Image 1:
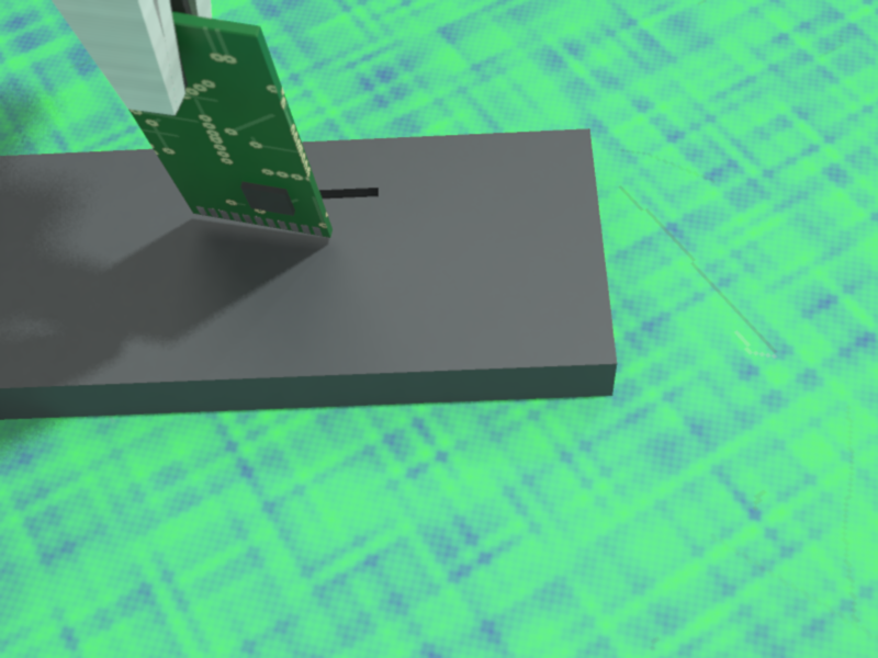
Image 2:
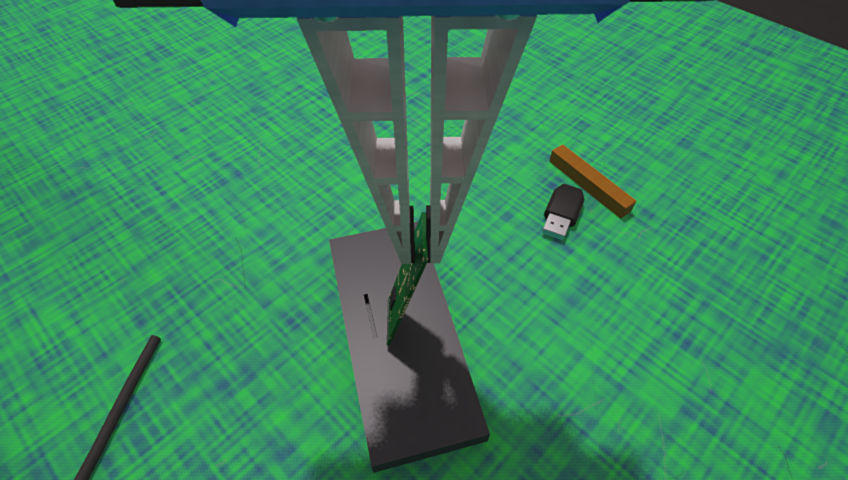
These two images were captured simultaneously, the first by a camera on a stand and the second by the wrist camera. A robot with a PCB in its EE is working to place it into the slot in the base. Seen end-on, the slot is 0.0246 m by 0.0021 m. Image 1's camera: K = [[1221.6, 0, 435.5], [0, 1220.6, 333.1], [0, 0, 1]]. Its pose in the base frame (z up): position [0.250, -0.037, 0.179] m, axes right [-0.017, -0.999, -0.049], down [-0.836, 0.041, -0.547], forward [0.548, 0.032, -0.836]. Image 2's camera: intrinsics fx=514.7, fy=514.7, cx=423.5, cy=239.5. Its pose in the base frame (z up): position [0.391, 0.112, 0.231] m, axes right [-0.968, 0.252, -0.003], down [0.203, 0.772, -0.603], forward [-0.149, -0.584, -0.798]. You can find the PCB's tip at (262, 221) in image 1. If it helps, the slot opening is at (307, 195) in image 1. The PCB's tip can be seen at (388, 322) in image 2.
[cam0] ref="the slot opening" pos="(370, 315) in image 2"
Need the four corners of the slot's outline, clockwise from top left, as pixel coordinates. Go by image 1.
(238, 193), (378, 187), (378, 196), (237, 202)
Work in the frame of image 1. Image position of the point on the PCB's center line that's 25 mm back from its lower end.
(230, 157)
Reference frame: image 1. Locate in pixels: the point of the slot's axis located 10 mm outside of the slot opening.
(299, 156)
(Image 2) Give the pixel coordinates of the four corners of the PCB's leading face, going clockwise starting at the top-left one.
(387, 300), (390, 300), (389, 346), (386, 345)
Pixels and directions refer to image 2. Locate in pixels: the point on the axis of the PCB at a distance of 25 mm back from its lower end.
(401, 292)
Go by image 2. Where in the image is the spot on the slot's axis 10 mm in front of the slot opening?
(368, 305)
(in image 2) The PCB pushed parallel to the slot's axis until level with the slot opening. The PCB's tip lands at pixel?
(389, 324)
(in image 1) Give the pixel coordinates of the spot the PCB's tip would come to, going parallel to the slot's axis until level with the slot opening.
(265, 230)
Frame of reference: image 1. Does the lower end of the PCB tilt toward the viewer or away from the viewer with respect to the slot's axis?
Away
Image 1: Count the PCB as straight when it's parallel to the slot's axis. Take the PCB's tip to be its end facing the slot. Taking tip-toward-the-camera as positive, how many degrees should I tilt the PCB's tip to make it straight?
15.1 degrees
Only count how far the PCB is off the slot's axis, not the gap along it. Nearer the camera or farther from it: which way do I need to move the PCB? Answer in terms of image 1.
Farther from it.
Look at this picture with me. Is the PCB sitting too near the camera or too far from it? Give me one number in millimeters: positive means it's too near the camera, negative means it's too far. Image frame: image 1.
+5.7 mm
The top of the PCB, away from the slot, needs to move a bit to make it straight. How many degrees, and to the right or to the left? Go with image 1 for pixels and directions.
4.3° to the right
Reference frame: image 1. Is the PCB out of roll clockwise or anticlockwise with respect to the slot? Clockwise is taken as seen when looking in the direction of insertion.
Clockwise
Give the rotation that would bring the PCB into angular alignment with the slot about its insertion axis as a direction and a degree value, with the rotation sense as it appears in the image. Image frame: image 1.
anticlockwise 13.7 deg
